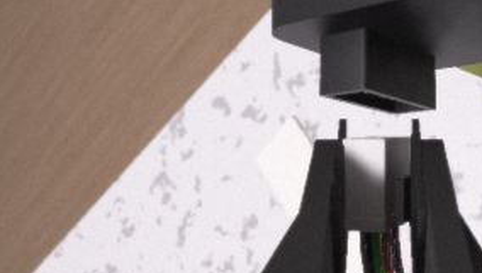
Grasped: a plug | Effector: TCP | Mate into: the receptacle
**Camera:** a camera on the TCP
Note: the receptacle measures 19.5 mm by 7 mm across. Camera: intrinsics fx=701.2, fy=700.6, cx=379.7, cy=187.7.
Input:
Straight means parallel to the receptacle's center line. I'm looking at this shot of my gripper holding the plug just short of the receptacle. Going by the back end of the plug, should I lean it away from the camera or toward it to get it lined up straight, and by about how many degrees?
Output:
Toward the camera, 9.0°
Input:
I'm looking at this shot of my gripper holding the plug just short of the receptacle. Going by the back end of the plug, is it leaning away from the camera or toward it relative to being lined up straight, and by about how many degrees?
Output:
Away from the camera, 9.0°
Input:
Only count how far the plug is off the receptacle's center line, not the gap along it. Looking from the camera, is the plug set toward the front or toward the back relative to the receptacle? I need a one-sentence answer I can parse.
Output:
It is set toward the front.
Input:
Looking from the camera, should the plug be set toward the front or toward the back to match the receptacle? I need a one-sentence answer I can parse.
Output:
It should be set toward the back.
